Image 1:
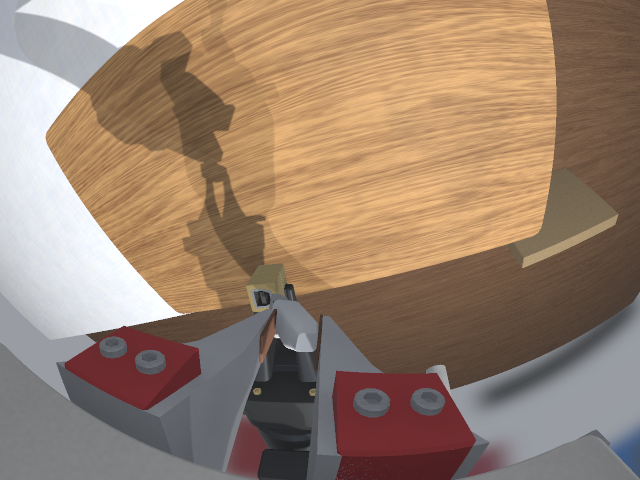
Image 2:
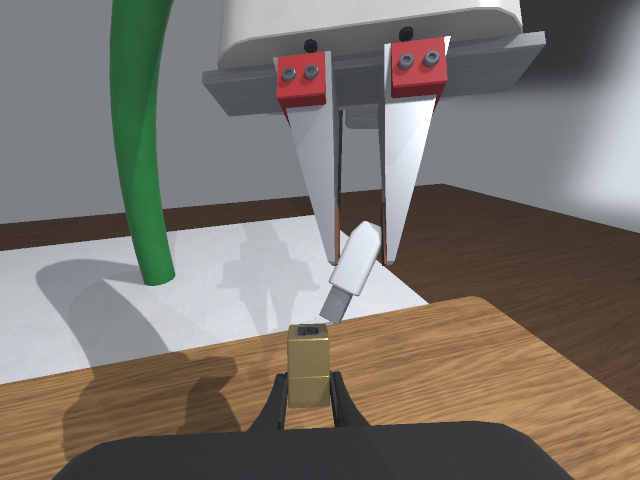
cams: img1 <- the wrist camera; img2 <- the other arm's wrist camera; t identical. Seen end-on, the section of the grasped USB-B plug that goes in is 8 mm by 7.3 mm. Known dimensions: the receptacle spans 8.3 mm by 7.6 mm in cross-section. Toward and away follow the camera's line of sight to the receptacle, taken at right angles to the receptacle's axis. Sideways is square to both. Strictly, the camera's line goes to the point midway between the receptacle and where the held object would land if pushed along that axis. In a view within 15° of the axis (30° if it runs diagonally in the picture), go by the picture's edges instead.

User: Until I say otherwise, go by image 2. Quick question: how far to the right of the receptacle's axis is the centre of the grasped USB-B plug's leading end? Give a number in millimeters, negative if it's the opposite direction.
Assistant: +8
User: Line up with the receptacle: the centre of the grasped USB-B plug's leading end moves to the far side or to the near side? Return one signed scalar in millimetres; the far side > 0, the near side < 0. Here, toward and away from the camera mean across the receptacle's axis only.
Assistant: 0
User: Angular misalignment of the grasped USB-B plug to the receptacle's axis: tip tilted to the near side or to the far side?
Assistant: near side
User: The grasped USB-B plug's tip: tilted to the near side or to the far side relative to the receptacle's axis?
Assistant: near side
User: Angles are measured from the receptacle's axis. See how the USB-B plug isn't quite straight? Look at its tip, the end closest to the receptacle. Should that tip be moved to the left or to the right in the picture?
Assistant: Right
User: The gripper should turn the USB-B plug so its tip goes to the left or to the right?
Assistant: So the tip goes to the right.
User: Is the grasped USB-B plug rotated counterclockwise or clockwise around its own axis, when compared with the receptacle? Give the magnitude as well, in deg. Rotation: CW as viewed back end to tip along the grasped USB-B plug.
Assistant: 22.3° clockwise
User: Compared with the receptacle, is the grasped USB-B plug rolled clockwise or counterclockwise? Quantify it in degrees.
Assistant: 22.3° clockwise
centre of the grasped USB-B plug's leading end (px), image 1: [277, 302]
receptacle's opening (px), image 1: [262, 298]
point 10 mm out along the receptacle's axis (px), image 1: [257, 309]
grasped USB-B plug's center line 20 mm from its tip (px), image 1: [290, 320]
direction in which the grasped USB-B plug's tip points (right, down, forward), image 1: [-0.39, -0.14, 0.91]
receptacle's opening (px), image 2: [307, 330]
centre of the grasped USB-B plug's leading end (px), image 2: [330, 319]
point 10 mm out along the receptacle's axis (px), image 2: [307, 304]
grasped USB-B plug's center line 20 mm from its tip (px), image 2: [352, 270]
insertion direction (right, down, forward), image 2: [0.01, 1.00, 0.04]
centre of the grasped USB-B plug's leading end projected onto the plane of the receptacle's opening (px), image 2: [330, 330]
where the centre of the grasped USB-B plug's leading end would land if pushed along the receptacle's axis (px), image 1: [279, 297]
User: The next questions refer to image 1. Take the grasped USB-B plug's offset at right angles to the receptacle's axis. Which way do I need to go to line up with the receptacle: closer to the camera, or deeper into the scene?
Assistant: Deeper into the scene.
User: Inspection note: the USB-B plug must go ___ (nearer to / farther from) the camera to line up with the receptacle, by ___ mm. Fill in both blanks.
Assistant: Farther from, 4 mm
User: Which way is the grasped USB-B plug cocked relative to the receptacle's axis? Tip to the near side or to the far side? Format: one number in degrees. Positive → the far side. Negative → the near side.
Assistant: +19.5
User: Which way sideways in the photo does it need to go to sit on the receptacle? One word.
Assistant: left
